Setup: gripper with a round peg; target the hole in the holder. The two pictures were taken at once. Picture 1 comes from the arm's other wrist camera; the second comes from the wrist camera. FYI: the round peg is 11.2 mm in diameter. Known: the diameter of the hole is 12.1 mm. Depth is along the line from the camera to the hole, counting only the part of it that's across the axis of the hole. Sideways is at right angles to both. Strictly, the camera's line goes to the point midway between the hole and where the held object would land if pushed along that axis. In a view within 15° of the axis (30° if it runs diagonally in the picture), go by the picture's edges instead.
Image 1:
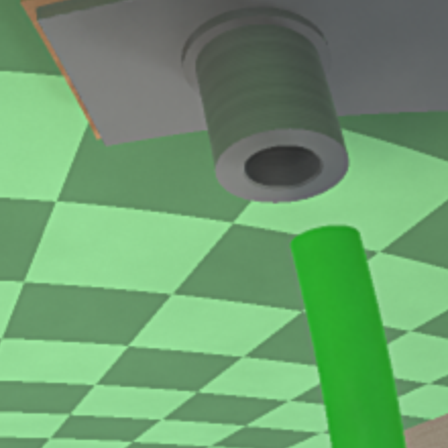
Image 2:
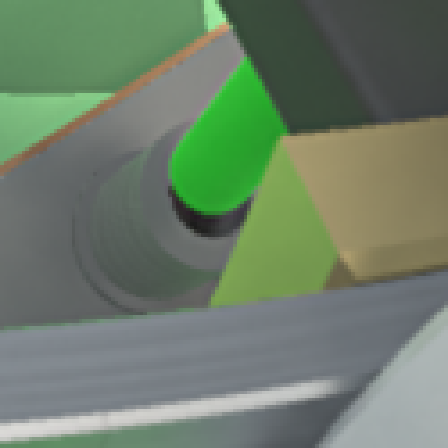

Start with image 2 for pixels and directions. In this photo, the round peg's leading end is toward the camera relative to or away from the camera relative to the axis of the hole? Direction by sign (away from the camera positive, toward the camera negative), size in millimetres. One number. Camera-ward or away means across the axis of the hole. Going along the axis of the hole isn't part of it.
-4.6

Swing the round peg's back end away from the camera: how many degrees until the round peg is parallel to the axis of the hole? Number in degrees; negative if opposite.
5

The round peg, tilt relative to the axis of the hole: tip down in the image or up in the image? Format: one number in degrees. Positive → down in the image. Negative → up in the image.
6
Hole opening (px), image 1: [282, 168]
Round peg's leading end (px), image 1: [325, 239]
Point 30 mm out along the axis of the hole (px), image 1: [313, 346]
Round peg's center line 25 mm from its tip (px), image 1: [360, 399]
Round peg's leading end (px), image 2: [212, 170]
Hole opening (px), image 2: [213, 193]
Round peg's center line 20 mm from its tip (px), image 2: [261, 115]
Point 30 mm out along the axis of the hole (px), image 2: [314, 126]
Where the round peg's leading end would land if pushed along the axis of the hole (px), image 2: [177, 194]
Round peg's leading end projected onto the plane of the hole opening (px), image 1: [311, 175]
